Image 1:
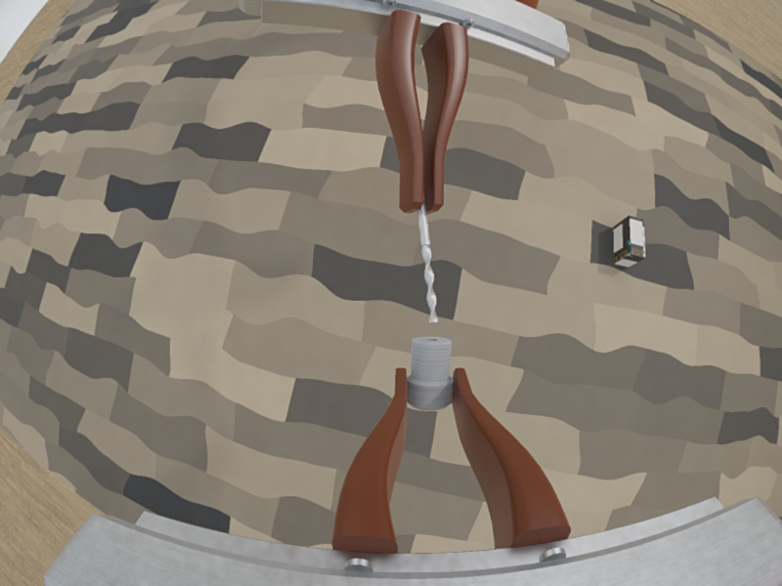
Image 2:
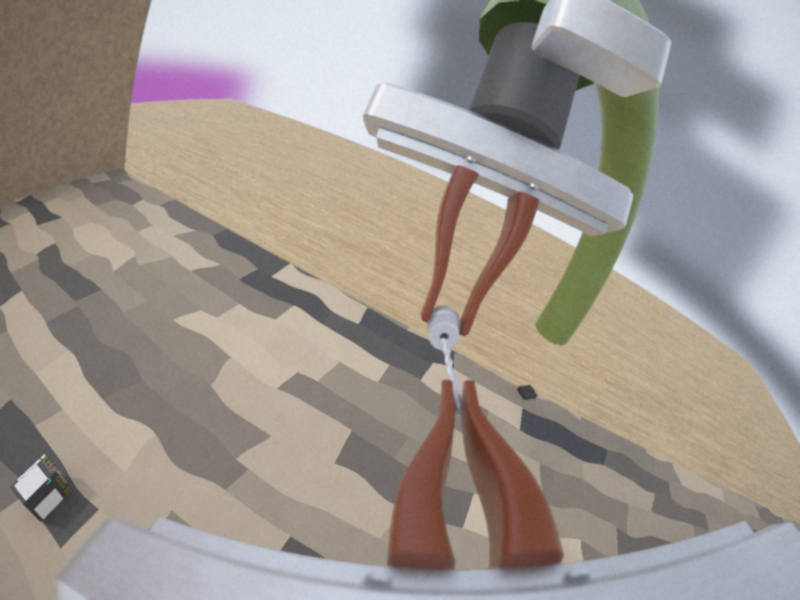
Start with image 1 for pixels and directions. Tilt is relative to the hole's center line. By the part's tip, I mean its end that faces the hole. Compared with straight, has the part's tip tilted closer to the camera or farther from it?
Closer to the camera.
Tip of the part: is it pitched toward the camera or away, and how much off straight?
Toward, 5°
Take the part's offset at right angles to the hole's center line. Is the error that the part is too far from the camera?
No
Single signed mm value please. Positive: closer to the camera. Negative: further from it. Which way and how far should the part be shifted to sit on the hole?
-1.0
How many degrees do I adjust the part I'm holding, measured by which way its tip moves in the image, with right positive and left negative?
-8°
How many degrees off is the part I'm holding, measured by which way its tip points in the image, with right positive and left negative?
8°
